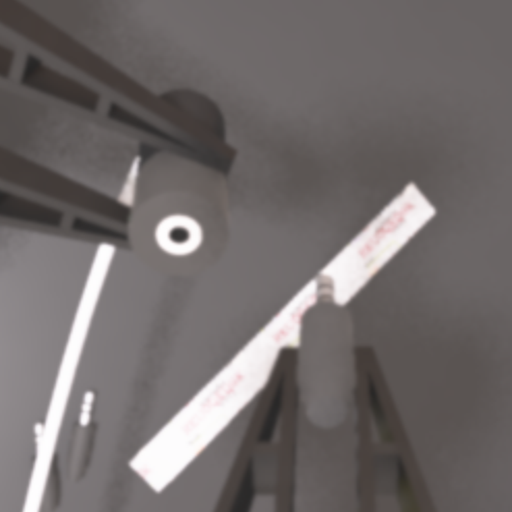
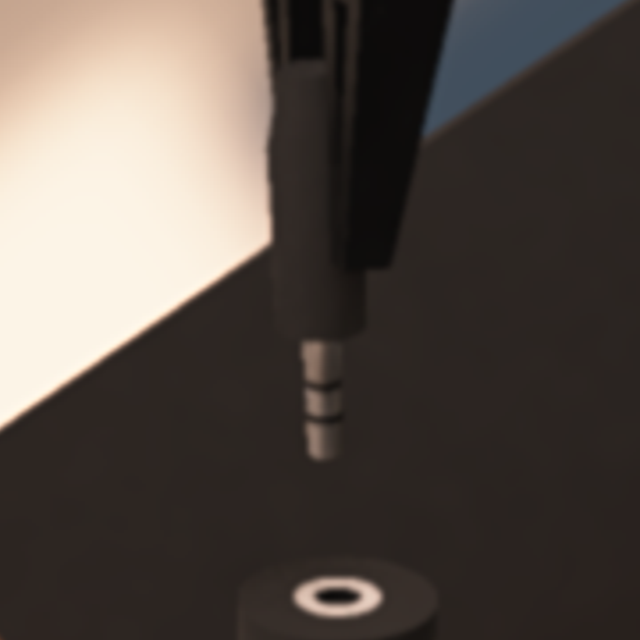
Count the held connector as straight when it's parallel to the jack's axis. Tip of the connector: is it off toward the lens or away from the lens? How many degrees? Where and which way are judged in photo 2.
Away from the lens, 7°
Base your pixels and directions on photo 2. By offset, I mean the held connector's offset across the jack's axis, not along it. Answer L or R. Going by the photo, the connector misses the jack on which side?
L
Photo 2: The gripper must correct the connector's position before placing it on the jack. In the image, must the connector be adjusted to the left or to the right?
To the right
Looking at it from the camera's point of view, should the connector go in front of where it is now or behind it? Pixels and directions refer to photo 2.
front
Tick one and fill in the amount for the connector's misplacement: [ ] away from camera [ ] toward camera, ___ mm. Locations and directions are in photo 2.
Away from camera, 26.8 mm
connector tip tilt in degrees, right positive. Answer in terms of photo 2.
2
